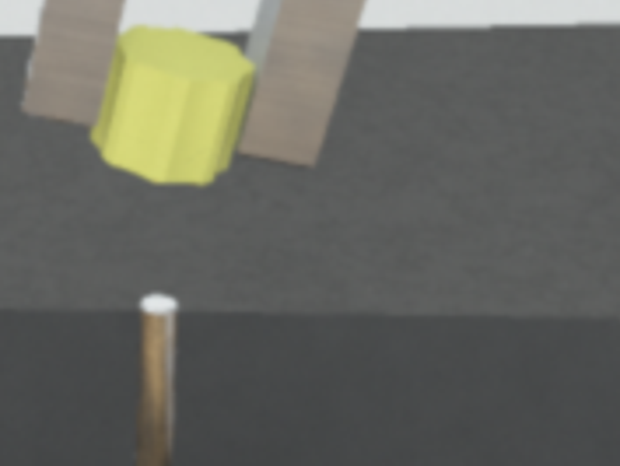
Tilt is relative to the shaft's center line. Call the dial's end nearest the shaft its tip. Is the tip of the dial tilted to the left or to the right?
The tip is tilted to the left.
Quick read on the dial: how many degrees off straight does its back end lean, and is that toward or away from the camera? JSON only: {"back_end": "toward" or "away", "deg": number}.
{"back_end": "toward", "deg": 7}
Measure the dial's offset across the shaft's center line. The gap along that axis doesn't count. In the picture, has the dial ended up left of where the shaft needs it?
Yes
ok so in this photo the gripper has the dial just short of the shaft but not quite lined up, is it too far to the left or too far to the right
too far to the left
